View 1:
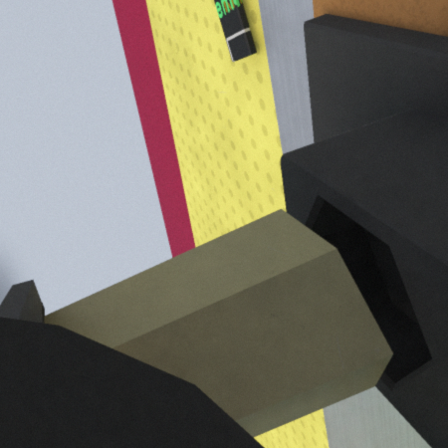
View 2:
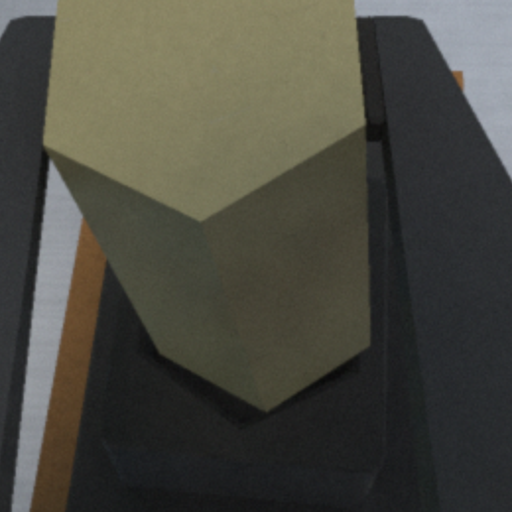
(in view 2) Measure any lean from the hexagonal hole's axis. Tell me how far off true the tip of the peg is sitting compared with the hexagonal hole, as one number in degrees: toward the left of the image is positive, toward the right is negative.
-6°

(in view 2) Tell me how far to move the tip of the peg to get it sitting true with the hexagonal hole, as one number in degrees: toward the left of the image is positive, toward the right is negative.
6°

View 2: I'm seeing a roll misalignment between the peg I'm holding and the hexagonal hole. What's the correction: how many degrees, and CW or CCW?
6° CW

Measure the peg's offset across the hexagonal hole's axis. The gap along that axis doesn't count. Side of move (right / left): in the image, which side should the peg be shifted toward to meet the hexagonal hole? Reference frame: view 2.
Left

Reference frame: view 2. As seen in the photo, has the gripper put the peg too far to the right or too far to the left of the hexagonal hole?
It has put it too far to the right.
